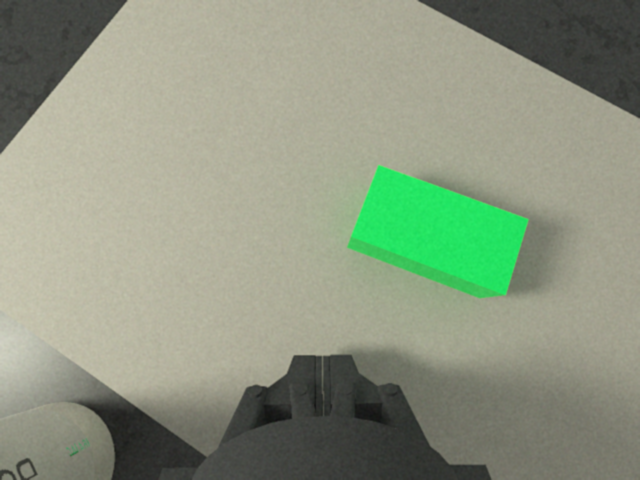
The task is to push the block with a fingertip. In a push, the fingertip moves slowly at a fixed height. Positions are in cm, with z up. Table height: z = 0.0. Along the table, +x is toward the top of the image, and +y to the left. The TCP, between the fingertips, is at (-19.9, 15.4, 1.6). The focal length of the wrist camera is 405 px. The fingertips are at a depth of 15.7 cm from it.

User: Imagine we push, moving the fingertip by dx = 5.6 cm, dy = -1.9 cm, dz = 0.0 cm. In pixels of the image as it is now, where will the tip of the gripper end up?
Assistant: (368, 225)

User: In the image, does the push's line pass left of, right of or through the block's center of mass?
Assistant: Left of it

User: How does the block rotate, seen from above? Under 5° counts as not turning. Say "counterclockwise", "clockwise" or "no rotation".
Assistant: clockwise
